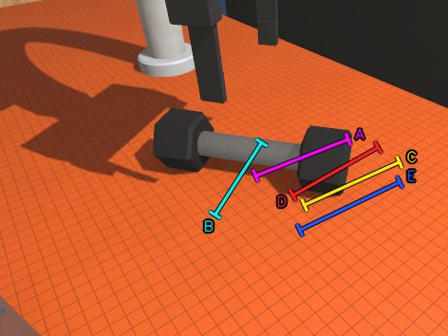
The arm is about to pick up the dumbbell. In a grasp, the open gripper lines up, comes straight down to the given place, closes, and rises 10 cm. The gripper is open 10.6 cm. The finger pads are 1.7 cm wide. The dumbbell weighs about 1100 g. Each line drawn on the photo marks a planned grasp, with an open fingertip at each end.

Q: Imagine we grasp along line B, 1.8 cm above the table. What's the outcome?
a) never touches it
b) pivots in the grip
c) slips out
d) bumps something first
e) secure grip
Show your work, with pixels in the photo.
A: Open fingertips: [215, 214] and [261, 142]
Way in: clear.
The fingers overlap it by 1.9 cm from their tips.
Width at the pads: 2.3 cm
Once gripped, the pads press on it head-on.
Weight: about 1100 g
Center of mass: [251, 150], 0.1 cm horizontally from the middle of where it's gripped
The pads can hold that.
Answer: e
